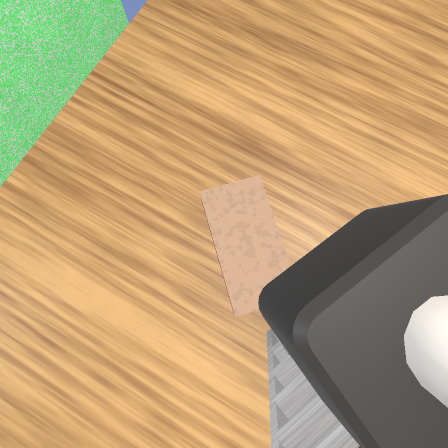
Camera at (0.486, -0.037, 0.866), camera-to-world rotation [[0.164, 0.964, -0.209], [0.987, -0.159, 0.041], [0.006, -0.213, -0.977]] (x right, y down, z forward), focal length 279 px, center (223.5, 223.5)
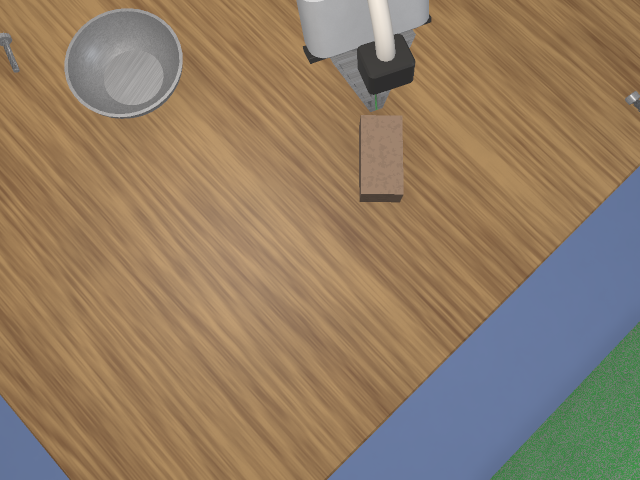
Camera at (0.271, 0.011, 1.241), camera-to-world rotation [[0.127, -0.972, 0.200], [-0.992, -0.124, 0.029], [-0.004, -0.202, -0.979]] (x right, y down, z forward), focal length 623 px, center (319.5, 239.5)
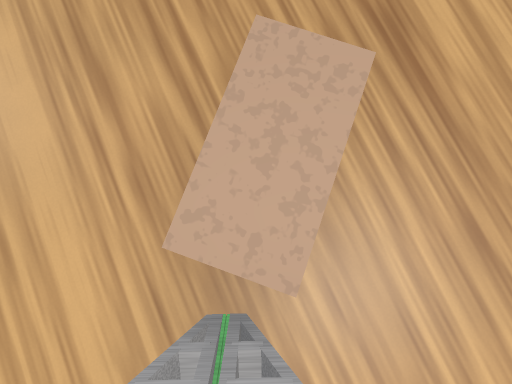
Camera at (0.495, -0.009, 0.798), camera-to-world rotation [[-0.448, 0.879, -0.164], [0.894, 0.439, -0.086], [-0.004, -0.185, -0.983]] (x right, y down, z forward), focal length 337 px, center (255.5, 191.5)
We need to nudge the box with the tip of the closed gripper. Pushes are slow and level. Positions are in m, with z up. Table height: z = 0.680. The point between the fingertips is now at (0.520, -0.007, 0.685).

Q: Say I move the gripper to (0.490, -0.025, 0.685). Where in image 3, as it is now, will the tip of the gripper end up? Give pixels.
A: (219, 219)

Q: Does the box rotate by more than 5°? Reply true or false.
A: true
